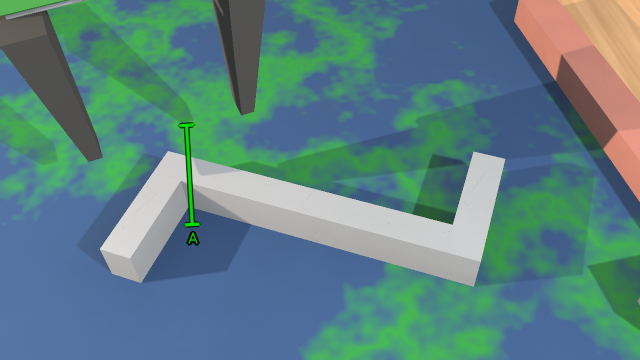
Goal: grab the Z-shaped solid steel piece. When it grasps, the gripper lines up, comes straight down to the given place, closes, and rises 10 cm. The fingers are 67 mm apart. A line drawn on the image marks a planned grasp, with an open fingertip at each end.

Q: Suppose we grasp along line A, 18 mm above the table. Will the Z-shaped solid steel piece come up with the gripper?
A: No.

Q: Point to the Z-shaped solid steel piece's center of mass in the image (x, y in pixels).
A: (312, 215)
